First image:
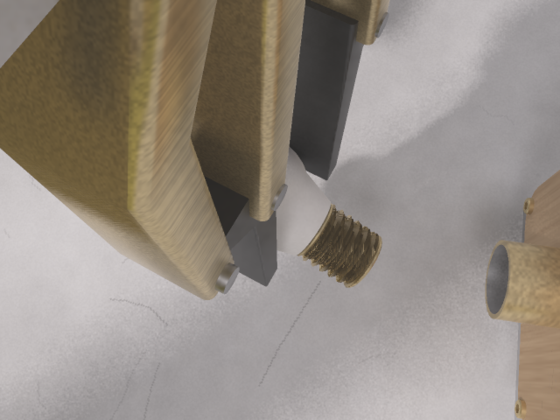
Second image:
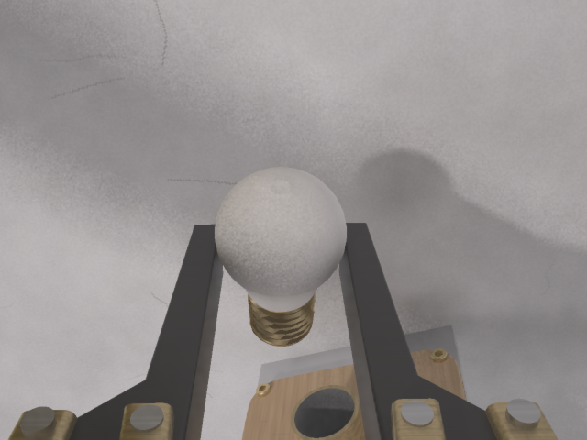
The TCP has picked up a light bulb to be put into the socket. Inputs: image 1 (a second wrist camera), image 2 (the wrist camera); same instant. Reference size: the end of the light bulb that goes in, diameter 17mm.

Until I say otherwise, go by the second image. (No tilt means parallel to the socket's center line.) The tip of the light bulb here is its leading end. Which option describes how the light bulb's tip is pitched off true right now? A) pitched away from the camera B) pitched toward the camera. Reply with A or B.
A

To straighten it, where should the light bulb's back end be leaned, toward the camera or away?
It should be leaned away from the camera.

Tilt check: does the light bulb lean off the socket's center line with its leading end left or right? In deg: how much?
Left, 13°

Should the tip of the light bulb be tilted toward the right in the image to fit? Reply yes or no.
yes

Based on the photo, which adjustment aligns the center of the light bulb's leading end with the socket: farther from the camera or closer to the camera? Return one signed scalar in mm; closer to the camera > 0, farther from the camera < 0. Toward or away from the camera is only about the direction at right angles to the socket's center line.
0.8
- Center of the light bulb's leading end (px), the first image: [364, 262]
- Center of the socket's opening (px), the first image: [497, 279]
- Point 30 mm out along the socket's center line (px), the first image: [381, 262]
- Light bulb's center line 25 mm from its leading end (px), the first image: [286, 211]
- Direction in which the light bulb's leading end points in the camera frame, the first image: [0.83, 0.54, 0.13]
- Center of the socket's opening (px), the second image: [324, 412]
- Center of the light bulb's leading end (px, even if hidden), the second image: [281, 319]
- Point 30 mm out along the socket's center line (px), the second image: [288, 334]
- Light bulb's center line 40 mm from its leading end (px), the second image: [280, 218]
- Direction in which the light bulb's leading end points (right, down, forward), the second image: [-0.01, 0.66, 0.75]
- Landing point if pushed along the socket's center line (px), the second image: [323, 410]
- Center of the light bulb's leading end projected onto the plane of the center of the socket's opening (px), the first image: [496, 280]
